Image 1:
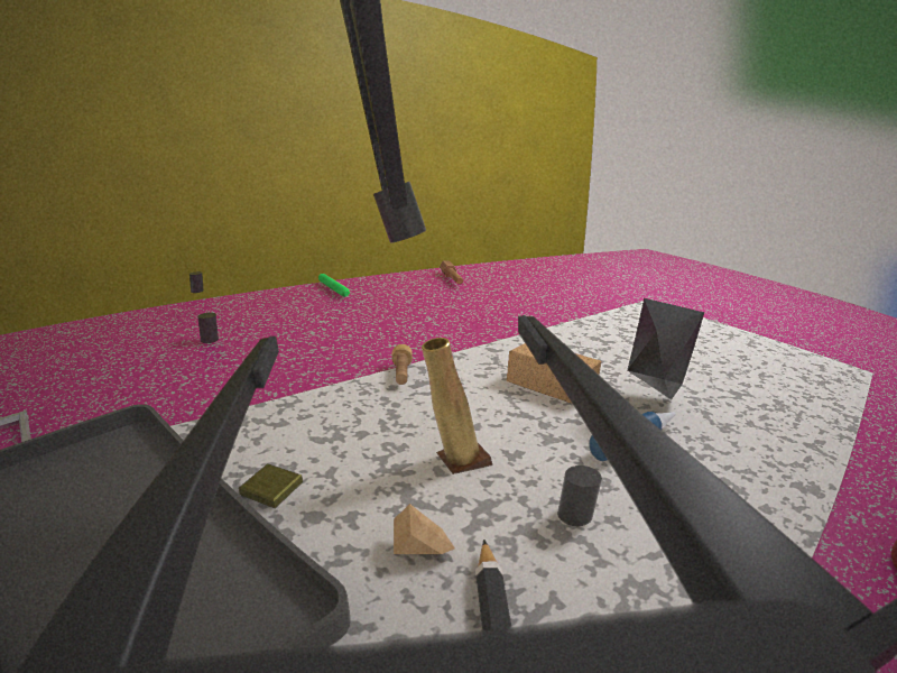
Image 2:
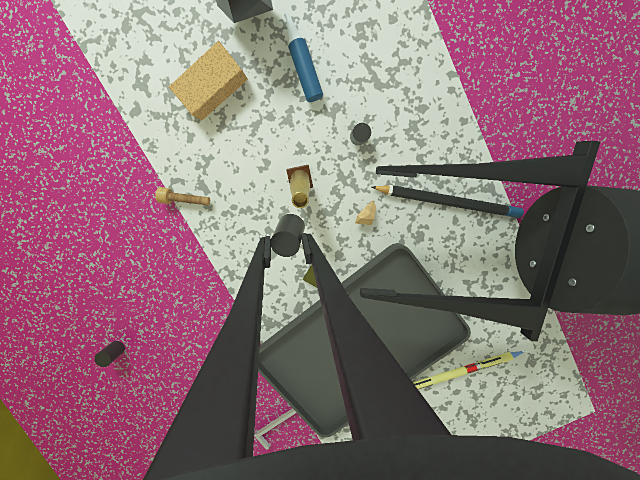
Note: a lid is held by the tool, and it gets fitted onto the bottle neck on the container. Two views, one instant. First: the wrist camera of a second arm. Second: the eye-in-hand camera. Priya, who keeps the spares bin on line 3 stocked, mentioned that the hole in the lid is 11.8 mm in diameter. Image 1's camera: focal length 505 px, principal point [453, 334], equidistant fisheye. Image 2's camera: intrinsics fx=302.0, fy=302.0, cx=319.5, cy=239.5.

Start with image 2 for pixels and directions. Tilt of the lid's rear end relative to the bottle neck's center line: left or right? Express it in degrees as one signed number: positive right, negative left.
-8
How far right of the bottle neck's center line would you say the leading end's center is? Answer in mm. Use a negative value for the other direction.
-4.7
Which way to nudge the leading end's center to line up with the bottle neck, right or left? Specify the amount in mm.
Right, 4.7 mm
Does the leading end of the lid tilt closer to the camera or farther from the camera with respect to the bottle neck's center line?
Closer
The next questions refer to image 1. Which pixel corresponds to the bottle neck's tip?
[435, 344]
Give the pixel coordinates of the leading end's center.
[408, 236]
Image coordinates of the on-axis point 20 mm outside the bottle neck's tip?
[423, 297]
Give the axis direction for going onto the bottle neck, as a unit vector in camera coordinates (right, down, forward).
[0.20, 0.88, 0.42]
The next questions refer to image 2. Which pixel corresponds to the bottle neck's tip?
[300, 200]
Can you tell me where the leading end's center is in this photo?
[291, 225]
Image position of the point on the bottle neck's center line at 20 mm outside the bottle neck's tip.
[300, 210]
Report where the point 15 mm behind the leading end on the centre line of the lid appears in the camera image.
[286, 239]
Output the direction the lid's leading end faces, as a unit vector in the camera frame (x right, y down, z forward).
[0.09, -0.50, 0.86]
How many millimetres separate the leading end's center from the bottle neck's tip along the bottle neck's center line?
43.6 mm
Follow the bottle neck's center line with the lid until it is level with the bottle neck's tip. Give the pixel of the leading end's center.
[293, 200]
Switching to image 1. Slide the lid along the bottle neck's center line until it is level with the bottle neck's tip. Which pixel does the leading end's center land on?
[433, 339]
